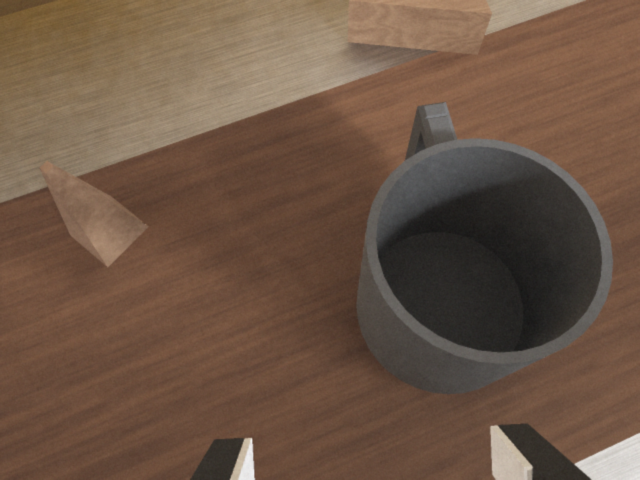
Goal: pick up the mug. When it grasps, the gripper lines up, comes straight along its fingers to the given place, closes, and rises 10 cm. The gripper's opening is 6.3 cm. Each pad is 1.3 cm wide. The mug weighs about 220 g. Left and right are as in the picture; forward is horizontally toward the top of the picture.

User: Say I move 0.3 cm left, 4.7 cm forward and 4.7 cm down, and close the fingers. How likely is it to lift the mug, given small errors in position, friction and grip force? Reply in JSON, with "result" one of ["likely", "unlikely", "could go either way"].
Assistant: {"result": "unlikely"}

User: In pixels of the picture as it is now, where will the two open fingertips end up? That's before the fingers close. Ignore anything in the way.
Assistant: [268, 328] and [432, 319]

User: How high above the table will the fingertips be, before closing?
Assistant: 5.1 cm

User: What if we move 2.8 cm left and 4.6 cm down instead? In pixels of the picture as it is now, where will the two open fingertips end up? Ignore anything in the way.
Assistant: [192, 461] and [373, 451]
